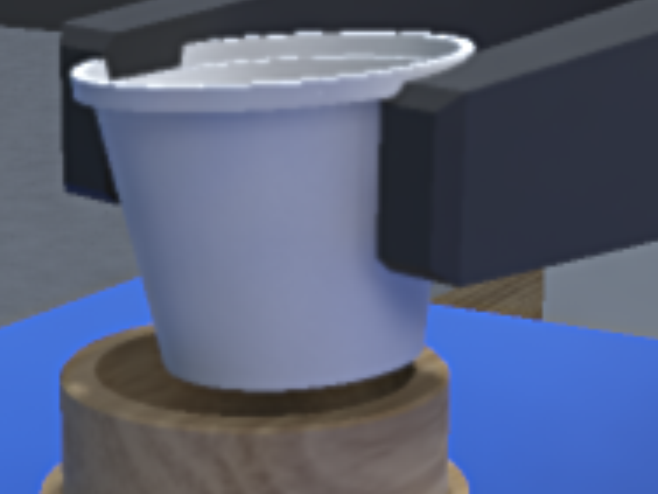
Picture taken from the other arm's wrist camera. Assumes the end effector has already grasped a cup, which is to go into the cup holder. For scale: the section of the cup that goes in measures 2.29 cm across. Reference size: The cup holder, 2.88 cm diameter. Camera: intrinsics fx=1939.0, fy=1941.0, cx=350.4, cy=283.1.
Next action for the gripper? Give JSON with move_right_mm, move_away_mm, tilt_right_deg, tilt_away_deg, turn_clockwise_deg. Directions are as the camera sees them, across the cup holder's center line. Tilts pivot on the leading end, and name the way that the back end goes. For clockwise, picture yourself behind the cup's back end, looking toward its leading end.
{"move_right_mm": -3.4, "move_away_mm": 2.9, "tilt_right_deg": 4, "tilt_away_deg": -1, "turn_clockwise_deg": 0}
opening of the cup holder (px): [255, 365]
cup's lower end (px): [294, 352]
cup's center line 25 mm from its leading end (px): [274, 69]
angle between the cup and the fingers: 90 degrees
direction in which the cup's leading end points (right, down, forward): [0.06, 0.97, 0.23]
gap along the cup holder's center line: 2 mm
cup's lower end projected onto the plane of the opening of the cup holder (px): [294, 375]
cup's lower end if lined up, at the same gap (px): [255, 342]
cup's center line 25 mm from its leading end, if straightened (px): [295, 69]
